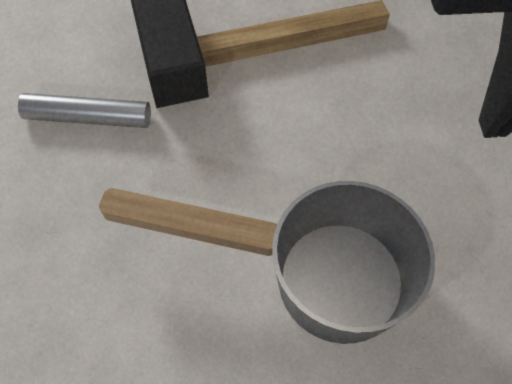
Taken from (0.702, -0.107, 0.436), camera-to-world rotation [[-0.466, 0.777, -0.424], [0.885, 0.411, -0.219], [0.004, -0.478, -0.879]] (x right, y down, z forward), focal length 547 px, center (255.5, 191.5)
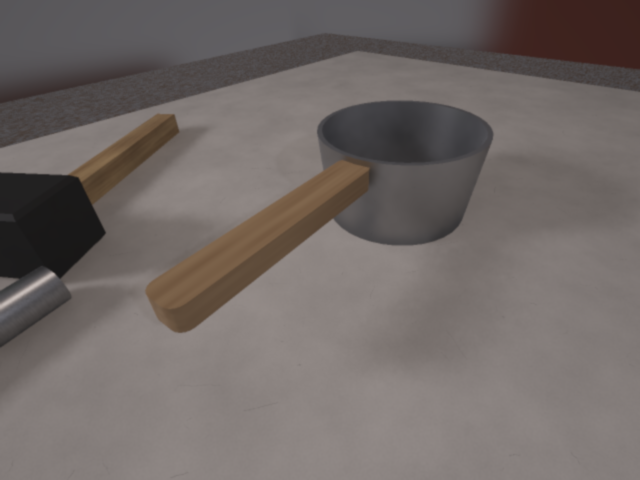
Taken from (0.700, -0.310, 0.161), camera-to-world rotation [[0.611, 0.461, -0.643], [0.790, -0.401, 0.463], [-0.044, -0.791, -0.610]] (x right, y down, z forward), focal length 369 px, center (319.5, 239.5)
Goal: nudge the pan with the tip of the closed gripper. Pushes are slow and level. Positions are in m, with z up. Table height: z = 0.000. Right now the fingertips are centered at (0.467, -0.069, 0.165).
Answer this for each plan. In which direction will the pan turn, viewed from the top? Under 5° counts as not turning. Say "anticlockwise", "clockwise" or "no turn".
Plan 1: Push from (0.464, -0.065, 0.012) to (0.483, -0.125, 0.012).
anticlockwise
